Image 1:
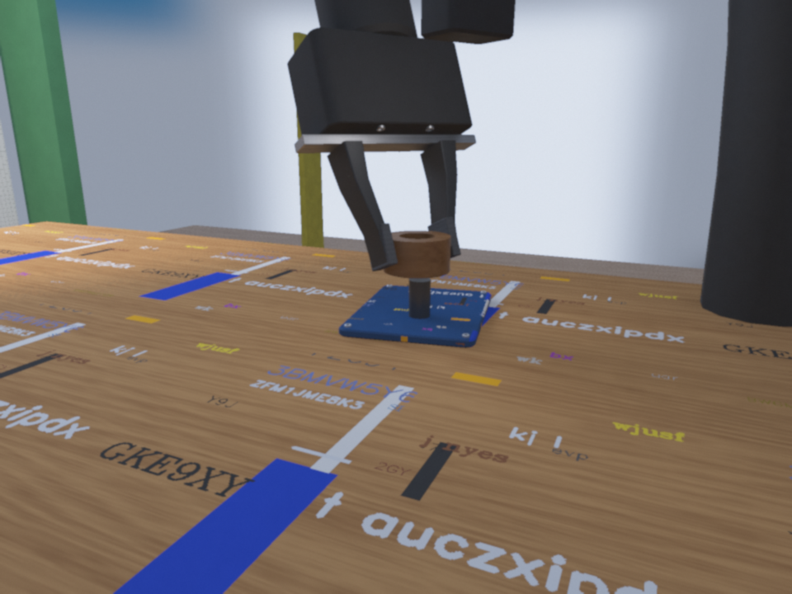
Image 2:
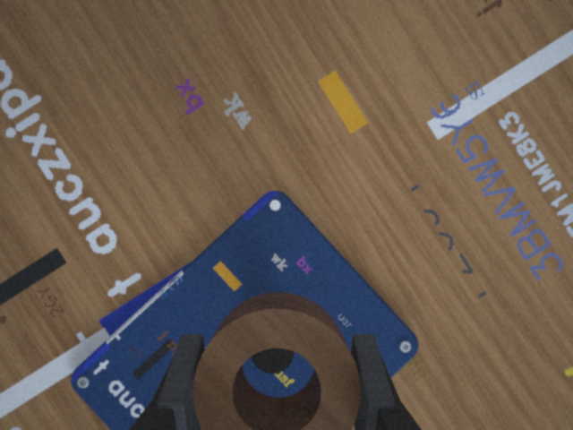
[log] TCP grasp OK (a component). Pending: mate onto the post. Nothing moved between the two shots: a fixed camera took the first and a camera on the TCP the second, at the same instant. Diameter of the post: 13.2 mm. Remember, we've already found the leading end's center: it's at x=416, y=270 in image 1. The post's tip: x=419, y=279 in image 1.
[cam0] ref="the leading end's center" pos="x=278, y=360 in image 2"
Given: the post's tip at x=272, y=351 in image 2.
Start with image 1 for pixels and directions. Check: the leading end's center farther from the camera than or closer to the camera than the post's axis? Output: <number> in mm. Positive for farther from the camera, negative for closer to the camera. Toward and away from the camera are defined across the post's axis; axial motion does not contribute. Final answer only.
-1
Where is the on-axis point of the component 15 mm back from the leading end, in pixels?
x=416, y=245
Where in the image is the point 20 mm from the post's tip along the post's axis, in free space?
x=420, y=246
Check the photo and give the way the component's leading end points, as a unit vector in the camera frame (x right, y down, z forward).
[0.00, 0.96, 0.27]
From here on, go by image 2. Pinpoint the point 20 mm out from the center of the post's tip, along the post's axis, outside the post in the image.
x=269, y=378
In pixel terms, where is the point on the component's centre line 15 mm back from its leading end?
x=277, y=382
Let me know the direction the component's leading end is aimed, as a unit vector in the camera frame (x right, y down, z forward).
[0.00, -0.01, 1.00]
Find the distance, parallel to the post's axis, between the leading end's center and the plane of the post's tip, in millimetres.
5 mm
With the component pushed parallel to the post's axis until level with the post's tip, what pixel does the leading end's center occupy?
x=278, y=354
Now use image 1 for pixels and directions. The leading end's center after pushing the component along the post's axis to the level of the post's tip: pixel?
x=416, y=279
